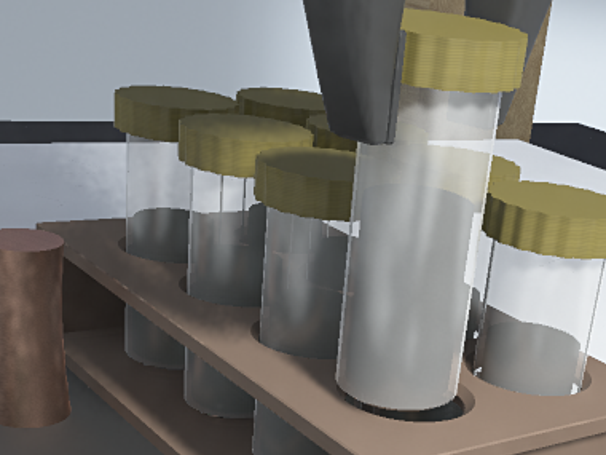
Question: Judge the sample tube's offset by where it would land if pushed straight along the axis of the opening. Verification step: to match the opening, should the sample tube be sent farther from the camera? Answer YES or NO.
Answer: YES
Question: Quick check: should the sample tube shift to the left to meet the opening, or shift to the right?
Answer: It should shift to the right.
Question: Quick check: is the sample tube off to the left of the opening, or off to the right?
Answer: It's off to the left.
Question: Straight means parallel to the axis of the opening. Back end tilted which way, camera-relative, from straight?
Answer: Toward the camera.
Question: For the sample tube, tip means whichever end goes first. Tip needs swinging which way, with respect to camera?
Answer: Toward the camera.
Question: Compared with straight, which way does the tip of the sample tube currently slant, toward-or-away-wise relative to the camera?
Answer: Away from the camera
